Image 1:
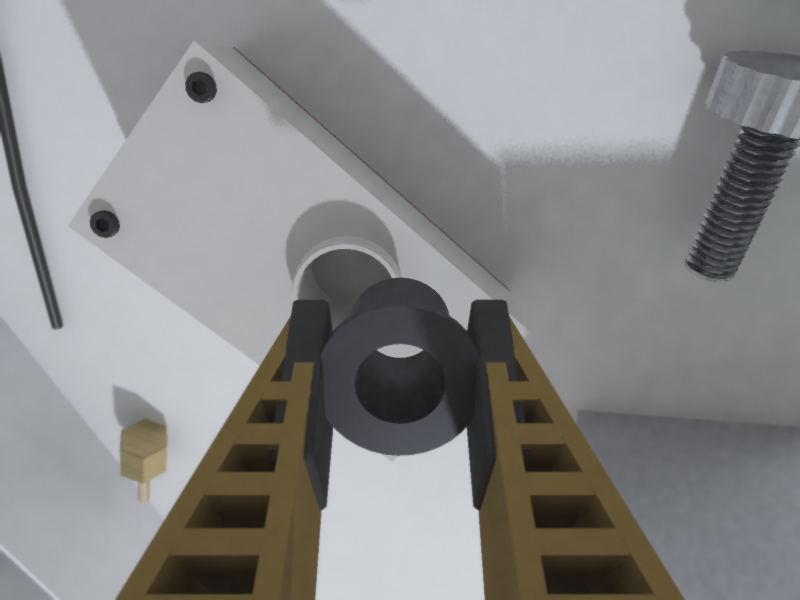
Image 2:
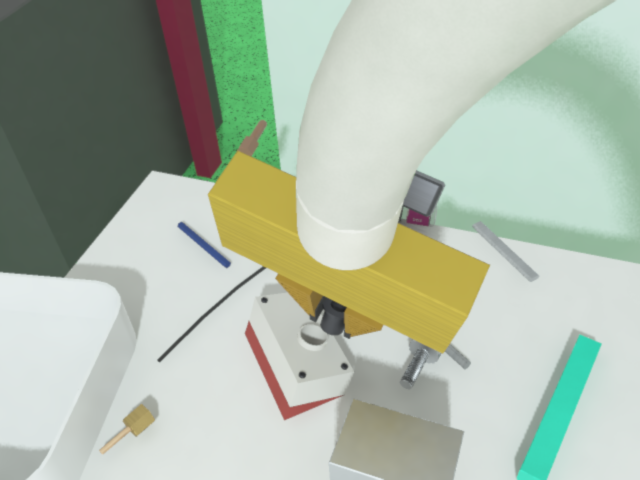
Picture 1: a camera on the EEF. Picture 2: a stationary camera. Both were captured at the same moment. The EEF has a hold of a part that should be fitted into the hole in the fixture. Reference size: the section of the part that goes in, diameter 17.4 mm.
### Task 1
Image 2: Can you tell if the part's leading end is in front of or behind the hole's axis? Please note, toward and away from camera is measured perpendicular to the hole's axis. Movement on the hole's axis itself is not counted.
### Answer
in front

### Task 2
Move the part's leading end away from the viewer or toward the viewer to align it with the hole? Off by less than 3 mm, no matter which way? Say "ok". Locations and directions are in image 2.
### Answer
ok

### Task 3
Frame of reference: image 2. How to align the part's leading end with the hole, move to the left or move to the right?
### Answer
left

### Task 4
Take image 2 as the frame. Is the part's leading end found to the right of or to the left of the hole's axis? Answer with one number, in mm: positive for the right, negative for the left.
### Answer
10.5

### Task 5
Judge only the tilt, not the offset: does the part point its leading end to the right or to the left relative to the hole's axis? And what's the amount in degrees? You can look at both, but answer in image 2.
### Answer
0°

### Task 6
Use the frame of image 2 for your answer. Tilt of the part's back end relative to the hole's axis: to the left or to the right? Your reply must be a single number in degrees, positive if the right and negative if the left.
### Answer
0
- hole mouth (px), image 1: (346, 296)
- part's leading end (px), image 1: (400, 325)
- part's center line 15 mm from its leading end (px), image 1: (400, 366)
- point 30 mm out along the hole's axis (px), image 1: (328, 368)
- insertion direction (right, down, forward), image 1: [0.00, -0.36, 0.93]
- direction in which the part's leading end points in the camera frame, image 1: [0.00, -0.36, 0.93]
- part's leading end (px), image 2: (332, 326)
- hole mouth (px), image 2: (313, 335)
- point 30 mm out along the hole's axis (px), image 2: (323, 305)
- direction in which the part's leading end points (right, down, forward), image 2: [-0.24, 0.77, 0.59]
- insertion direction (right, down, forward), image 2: [-0.24, 0.77, 0.59]
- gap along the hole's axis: 15.2 mm
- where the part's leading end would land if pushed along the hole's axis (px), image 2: (326, 341)
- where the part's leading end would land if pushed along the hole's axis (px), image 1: (400, 294)
